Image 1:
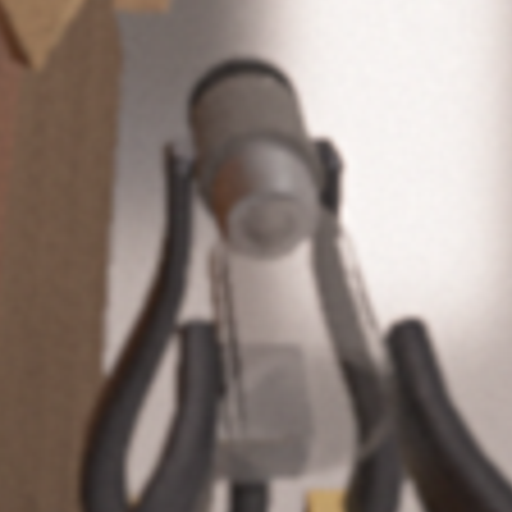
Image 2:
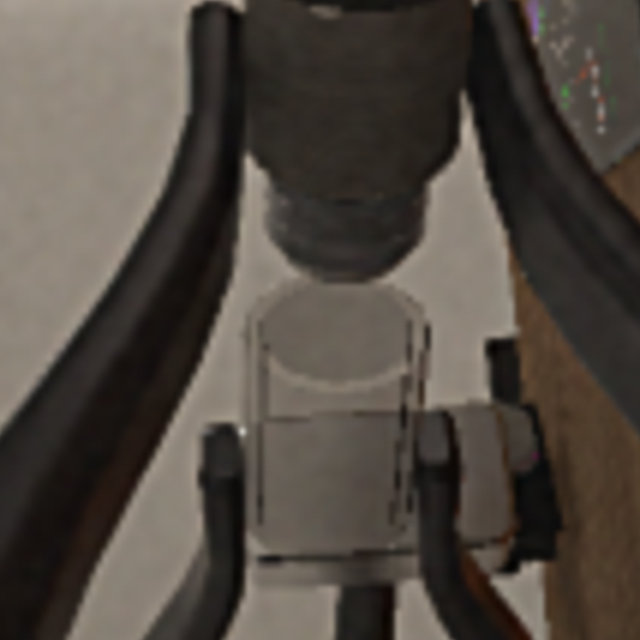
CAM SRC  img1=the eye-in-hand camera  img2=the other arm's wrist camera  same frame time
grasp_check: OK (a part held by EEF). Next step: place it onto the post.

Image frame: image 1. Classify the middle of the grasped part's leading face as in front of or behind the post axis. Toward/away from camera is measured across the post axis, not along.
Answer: In front
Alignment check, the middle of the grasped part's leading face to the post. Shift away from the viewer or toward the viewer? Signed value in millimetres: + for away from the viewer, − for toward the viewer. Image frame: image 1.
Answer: 4.5
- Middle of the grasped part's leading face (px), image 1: [281, 261]
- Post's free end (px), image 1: [269, 226]
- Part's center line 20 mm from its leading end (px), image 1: [299, 347]
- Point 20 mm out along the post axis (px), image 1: [284, 298]
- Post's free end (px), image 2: [344, 243]
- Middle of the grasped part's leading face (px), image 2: [337, 329]
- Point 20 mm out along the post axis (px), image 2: [335, 373]
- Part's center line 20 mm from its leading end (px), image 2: [331, 442]
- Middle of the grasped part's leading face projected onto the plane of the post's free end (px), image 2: [344, 216]
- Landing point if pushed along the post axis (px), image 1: [268, 202]
